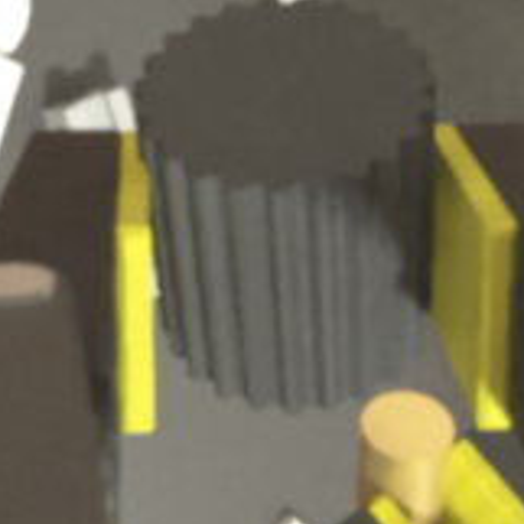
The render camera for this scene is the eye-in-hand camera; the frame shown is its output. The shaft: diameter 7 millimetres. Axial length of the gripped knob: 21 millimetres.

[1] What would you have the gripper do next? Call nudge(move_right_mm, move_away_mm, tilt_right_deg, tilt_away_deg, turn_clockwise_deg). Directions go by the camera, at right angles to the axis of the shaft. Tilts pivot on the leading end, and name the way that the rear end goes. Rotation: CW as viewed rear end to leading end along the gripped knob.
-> nudge(9.0, -0.1, 4, 4, 0)
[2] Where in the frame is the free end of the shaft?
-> (407,425)
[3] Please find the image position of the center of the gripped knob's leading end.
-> (296,307)
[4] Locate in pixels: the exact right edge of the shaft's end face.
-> (453,430)
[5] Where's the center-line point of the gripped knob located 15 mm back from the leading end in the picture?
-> (286,158)
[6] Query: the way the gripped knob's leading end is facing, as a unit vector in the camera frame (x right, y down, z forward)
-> [0.12, 0.76, 0.64]
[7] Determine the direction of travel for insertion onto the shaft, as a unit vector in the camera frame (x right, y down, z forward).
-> [0.03, 0.80, 0.60]
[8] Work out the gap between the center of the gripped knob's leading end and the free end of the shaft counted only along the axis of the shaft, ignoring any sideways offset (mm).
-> 11.0
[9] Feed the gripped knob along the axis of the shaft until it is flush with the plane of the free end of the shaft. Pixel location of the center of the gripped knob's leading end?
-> (290,411)
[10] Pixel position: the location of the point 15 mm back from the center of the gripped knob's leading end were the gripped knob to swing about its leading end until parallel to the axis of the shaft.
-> (304,148)
